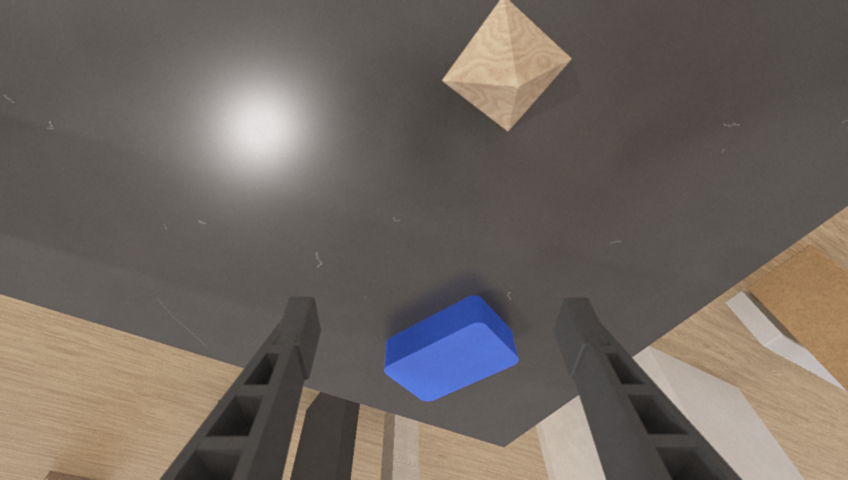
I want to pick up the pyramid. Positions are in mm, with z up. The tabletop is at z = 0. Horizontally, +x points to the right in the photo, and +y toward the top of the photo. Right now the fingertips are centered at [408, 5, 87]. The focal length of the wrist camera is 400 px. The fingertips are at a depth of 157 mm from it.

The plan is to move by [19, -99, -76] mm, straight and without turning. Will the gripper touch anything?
No.

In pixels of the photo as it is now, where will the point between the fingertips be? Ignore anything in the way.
[458, 331]
